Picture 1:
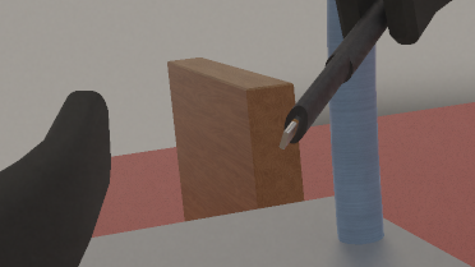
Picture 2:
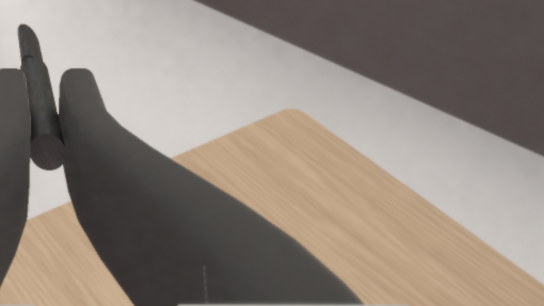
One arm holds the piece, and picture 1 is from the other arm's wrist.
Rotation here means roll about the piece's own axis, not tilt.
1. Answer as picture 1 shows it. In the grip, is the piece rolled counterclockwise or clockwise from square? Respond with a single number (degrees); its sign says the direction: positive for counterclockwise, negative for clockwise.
-28
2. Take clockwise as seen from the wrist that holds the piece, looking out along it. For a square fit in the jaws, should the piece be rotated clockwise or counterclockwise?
clockwise
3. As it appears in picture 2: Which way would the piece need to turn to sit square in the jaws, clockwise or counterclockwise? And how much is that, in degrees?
clockwise, 28°
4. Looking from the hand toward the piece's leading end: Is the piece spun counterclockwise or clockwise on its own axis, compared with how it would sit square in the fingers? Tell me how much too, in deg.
counterclockwise, 28°
